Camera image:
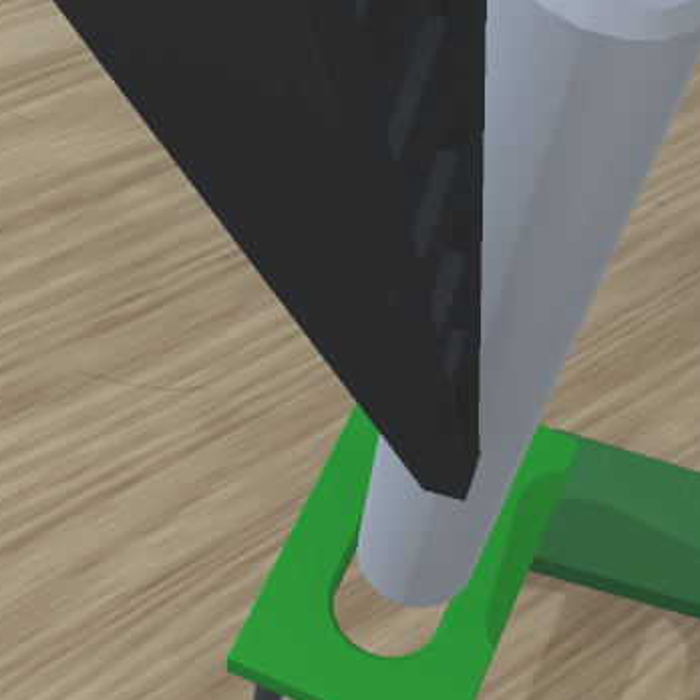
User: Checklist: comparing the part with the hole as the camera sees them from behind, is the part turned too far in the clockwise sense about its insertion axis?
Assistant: No
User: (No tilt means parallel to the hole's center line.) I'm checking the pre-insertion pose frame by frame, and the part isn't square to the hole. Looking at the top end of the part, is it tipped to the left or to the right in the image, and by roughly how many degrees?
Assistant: To the left, about 2°
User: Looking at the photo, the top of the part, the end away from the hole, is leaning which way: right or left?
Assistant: left
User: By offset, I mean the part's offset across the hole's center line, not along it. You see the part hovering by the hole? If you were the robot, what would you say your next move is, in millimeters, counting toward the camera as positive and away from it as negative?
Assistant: +1 mm
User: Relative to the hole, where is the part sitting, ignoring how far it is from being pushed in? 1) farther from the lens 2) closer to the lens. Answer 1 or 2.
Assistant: 1
